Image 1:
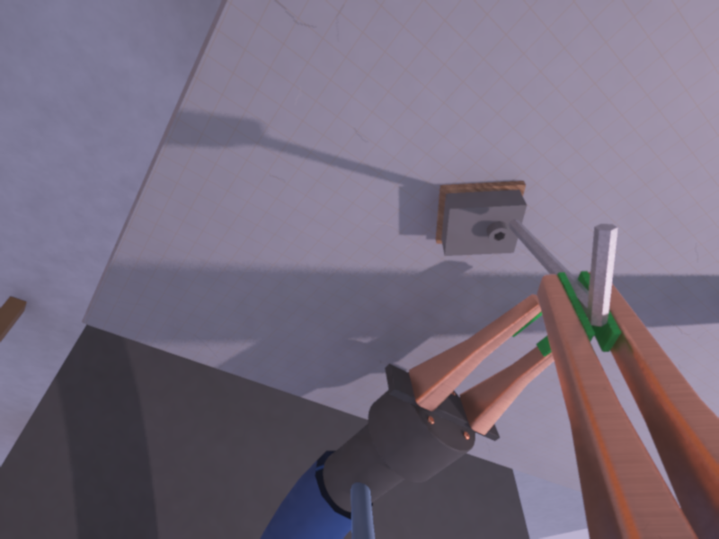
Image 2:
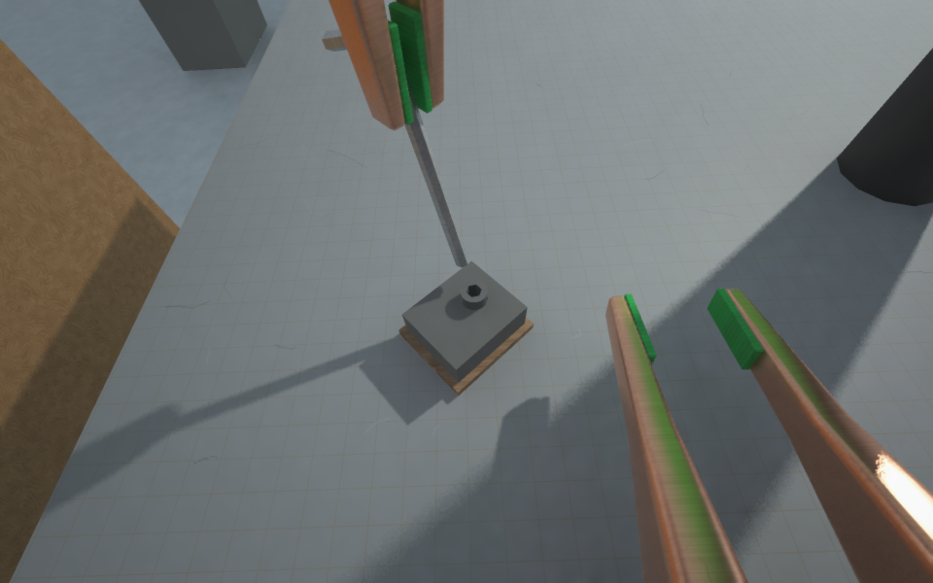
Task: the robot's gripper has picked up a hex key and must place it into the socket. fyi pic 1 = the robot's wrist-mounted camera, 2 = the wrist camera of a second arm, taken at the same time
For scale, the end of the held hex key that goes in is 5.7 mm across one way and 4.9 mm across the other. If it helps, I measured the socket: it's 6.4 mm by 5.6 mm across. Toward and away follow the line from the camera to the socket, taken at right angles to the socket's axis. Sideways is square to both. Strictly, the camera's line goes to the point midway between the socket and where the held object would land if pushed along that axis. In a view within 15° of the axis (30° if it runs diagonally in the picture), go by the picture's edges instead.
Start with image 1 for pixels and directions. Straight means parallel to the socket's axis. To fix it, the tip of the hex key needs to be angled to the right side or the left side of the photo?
It needs to be angled to the right side.
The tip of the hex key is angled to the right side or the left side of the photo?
It is angled to the left side.
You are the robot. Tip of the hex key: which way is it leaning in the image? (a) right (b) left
b
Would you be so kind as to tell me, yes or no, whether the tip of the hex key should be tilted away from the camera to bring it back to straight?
No
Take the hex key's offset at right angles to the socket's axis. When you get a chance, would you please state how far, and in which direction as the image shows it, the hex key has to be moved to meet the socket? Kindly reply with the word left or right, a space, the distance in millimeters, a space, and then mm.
left 8.6 mm
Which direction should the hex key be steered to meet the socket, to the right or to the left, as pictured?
It should be steered to the left.
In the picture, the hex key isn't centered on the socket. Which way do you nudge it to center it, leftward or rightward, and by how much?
Leftward, 8.6 mm
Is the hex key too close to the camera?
Yes.
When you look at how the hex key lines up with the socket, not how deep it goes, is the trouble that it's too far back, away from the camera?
No
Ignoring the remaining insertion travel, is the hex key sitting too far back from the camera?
No.
